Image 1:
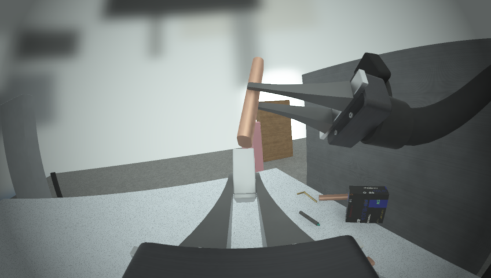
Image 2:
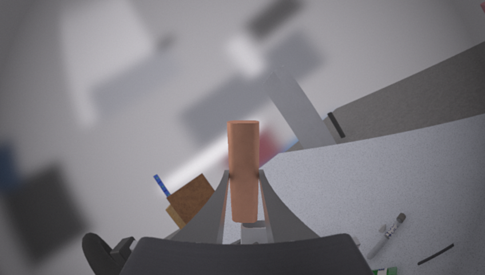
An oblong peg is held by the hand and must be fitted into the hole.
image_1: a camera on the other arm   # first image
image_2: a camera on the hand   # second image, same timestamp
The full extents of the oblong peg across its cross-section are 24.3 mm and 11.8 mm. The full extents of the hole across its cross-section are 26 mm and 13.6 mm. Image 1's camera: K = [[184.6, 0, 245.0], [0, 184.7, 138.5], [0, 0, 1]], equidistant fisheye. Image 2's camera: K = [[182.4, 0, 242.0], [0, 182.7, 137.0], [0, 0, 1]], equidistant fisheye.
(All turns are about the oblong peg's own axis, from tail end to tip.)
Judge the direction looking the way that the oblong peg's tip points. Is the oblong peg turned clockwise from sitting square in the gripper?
Yes
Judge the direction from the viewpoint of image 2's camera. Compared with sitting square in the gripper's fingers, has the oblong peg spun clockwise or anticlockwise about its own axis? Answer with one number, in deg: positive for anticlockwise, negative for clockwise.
-4
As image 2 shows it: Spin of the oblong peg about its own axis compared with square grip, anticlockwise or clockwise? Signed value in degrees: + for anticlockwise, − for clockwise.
-4
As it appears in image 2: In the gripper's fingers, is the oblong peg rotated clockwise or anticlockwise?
Clockwise
